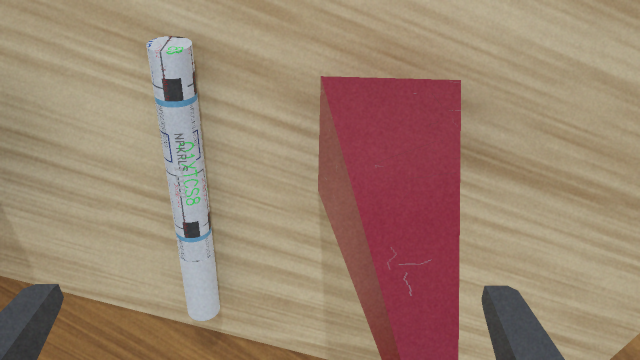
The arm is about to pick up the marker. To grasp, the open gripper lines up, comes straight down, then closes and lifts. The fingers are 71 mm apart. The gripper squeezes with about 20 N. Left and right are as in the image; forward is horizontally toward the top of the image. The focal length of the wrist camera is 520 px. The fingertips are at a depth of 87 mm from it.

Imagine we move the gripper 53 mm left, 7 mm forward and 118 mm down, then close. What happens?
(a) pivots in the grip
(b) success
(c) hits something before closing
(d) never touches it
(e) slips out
d

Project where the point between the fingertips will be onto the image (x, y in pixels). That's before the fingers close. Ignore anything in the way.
(150, 23)
